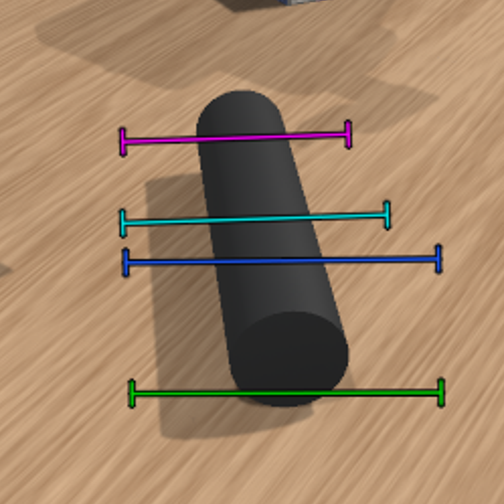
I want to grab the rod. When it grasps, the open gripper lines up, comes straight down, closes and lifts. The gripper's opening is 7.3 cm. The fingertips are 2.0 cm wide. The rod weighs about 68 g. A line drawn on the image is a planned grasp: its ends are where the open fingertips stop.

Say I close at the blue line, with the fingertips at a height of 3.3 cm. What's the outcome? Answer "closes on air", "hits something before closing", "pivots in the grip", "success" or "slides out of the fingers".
closes on air
